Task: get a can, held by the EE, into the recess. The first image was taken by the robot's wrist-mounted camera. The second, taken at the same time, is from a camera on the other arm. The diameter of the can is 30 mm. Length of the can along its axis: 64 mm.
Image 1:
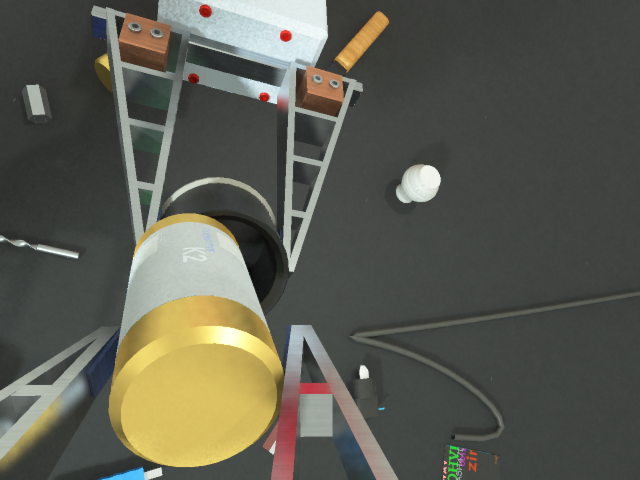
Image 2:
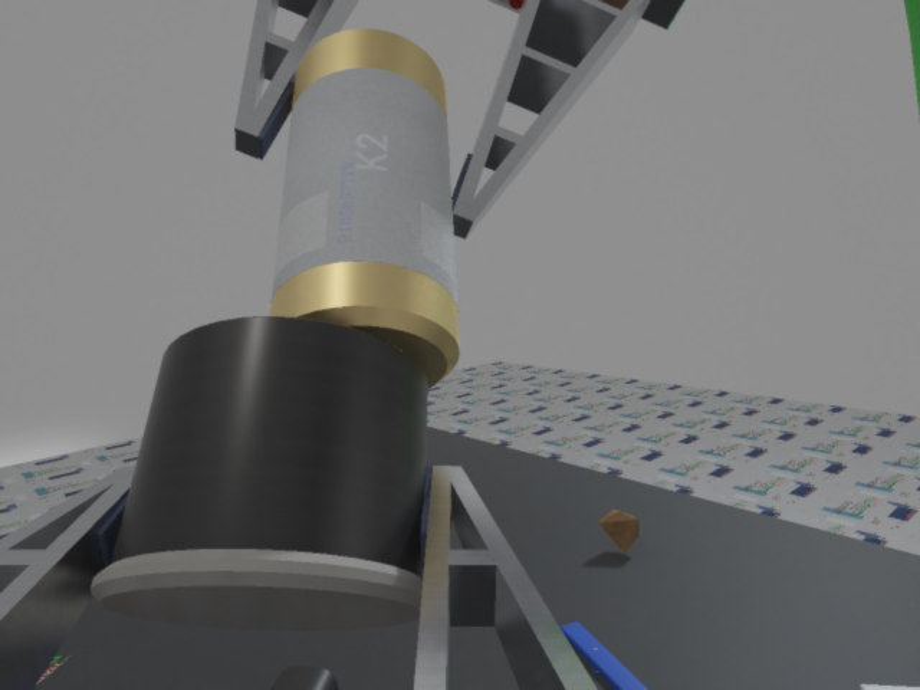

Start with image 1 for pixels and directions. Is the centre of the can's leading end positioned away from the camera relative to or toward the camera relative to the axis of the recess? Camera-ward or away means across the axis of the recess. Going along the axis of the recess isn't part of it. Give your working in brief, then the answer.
Image 1: leading end at (188, 259), recess at (222, 274)
Image 2: leading end at (364, 368), recess at (300, 382)
Let g be the gap along the axis, d the offset away from image 1's camera, and s the offset to the right in image 1
s ≈ -9.7 mm
In image 1 it looks -5.6 mm out along the axis: 0.43 g + 0.9 d + 0.07 s = -5.6
In image 2 it looks 3.4 mm out along the axis: 0.9 g - 0.43 d - 0.02 s = 3.4
Solving: g = 0.8 mm, d = -5.8 mm
So: toward
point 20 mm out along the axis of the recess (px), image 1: (226, 306)
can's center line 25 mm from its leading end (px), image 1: (192, 300)
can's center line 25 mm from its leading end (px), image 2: (367, 240)
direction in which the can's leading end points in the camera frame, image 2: [0.05, 0.87, -0.49]
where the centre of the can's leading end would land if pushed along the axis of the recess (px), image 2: (364, 372)
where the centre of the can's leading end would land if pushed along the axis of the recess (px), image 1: (188, 258)
